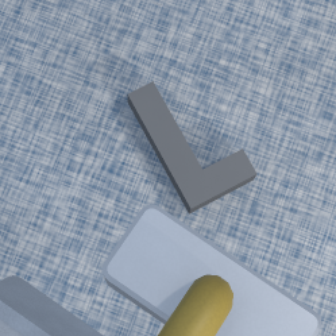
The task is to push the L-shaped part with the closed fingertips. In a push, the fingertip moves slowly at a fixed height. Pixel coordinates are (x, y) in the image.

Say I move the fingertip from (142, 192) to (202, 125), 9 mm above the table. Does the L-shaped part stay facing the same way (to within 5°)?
No
